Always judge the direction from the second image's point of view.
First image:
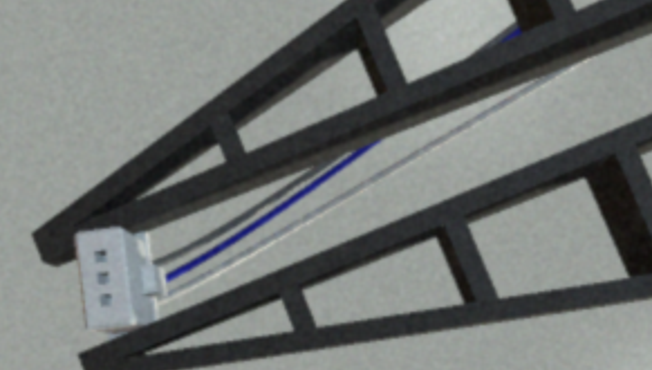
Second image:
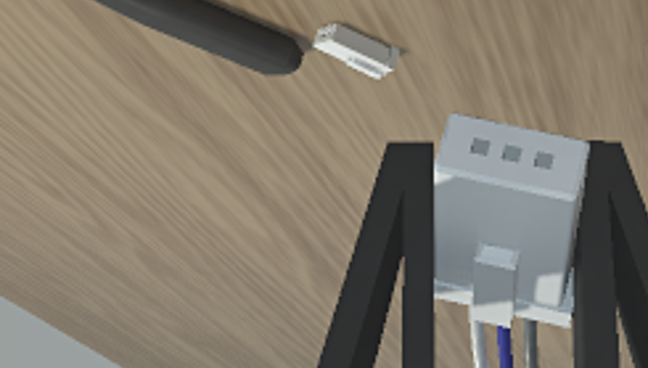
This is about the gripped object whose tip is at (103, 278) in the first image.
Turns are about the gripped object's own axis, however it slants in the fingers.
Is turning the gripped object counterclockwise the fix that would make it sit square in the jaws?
yes
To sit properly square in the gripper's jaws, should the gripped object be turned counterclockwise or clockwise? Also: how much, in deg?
14° counterclockwise
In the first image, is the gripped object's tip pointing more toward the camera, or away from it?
toward
